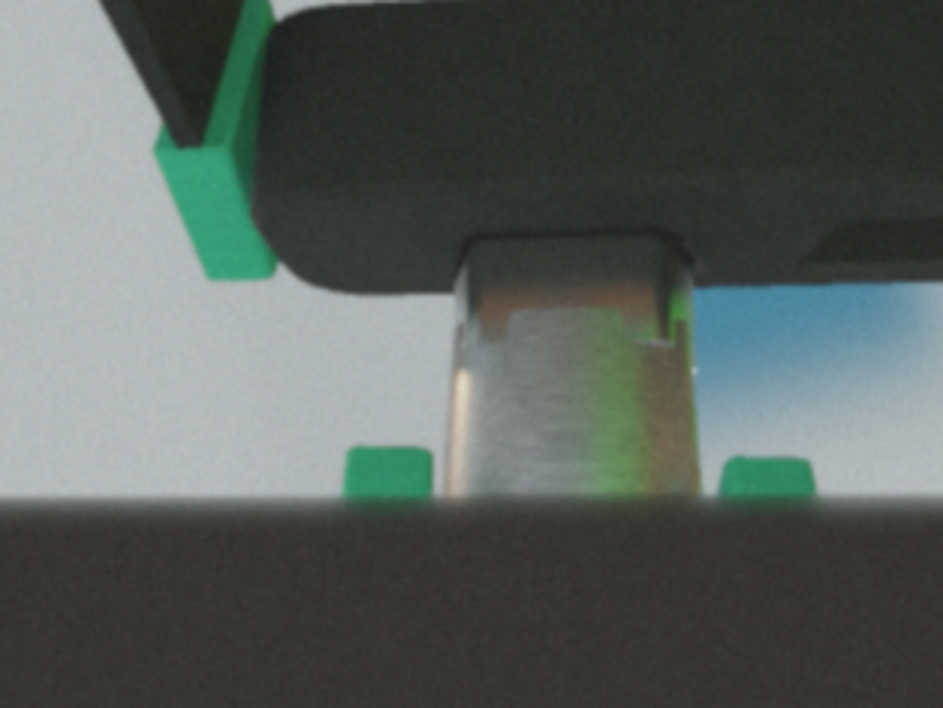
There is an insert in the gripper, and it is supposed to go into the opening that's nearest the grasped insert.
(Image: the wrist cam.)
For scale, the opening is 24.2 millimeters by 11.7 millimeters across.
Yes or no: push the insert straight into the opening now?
Yes. It's lined up and straight, so push it straight in.
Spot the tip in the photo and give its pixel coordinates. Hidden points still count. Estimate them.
(569, 259)
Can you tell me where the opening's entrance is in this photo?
(572, 255)
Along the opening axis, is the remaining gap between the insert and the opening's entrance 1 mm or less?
Yes
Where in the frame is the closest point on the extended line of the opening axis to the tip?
(572, 259)
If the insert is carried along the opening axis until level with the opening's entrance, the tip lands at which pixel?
(569, 255)
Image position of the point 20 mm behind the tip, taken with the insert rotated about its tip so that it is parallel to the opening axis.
(570, 461)
